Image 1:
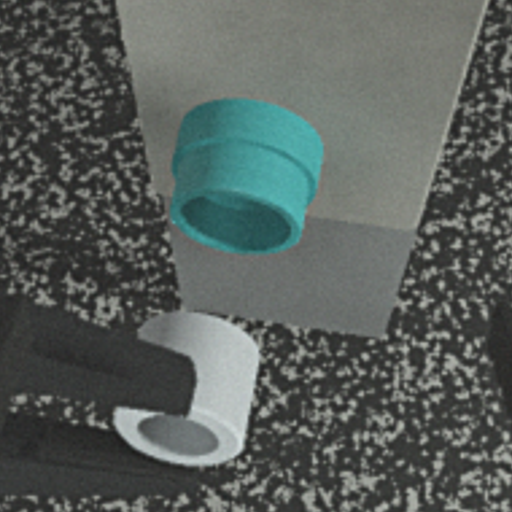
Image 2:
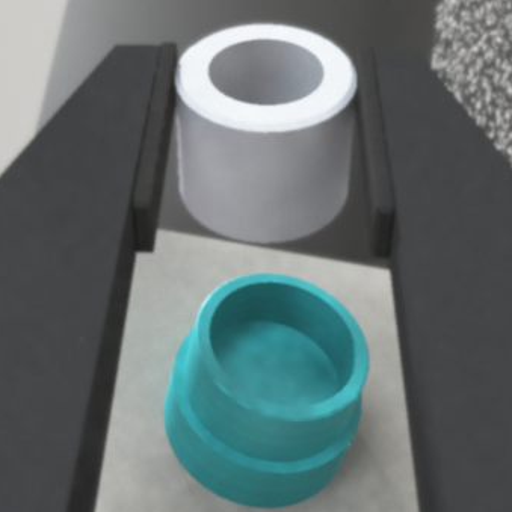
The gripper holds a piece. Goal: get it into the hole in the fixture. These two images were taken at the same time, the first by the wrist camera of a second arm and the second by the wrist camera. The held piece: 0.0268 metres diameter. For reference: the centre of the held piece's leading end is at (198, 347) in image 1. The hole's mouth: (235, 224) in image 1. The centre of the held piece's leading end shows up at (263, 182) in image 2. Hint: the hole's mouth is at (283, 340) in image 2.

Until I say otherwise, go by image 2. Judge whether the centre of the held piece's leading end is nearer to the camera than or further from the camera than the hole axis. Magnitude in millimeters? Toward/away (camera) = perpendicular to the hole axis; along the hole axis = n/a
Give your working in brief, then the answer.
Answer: Image 2: leading end at (263, 182), hole at (283, 340)
Image 1: leading end at (198, 347), hole at (235, 224)
Let g be the gap along the axis, d the offset away from image 2's camera, and s the offset to the right in image 2
s ≈ -11.3 mm
In image 2 it looks 21.6 mm out along the axis: 0.66 g + 0.75 d + 0.04 s = 21.6
In image 1 it looks -2.5 mm across the axis (right is positive): 1.0 d - 0.09 s = -2.5
Solving: g = 37.4 mm, d = -3.5 mm
Answer: 3.5 mm nearer
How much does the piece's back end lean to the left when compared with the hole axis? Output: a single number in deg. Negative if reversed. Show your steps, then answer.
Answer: Leading end at (263, 182)
20 mm back along its center line: (265, 80)
If it were straight, that would be at (292, 83)
The difference has a component of 26.1 px to the left
At about 6.74 px/mm, that's 26.1 / 6.74 = 3.9 mm
Its back end leans asin(3.9 / 20) = 11° that way, so its leading end points to the right
Answer: 11
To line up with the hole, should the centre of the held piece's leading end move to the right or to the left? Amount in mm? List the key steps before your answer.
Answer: Leading end at (263, 182), hole at (283, 340)
Gap along the axis ≈ 37.4 mm
Pushed straight in, it lands at (219, 334)
Its miss has a component of 62.4 px to the left
Scale that way ≈ 5.51 px/mm
Offset = 62.4 / 5.51 = 11.3 mm
Answer: 11.3 mm right
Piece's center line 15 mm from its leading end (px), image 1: (184, 407)
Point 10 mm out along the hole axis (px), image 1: (227, 260)
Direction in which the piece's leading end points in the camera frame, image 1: [0.16, -0.80, 0.57]
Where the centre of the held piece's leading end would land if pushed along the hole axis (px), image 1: (229, 199)
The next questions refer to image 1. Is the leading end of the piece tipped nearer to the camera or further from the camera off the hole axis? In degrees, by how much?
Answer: 11° further
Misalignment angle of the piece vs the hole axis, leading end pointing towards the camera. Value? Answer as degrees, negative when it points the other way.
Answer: -11
